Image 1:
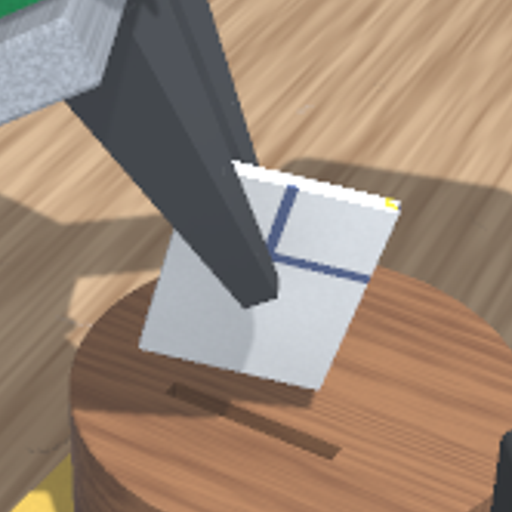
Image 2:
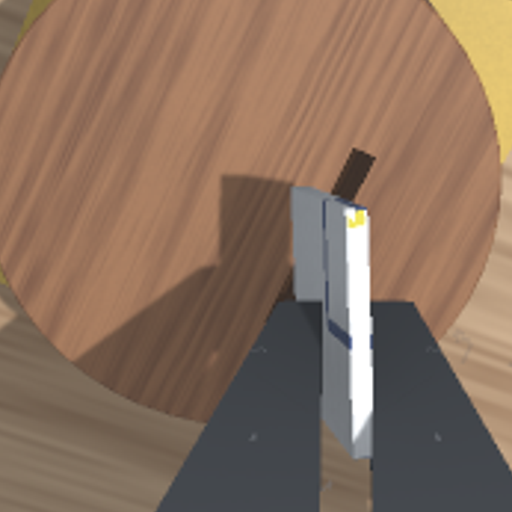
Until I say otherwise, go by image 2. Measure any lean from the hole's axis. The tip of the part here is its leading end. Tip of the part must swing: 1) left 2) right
2
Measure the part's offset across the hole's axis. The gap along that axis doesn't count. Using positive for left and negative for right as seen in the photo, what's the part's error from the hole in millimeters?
+2.3 mm
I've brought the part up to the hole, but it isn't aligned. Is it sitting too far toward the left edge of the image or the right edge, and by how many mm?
The left edge, 2.3 mm
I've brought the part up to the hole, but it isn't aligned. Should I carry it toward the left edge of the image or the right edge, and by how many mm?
The right edge, 2.3 mm
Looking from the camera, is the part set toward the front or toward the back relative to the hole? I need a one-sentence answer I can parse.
It is set toward the back.
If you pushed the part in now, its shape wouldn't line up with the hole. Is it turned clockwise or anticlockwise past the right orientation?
It's turned anticlockwise past it.
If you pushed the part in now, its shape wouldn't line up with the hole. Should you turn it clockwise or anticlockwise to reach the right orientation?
Turn it clockwise.
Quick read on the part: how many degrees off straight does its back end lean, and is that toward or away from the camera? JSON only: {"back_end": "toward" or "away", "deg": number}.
{"back_end": "toward", "deg": 12.3}
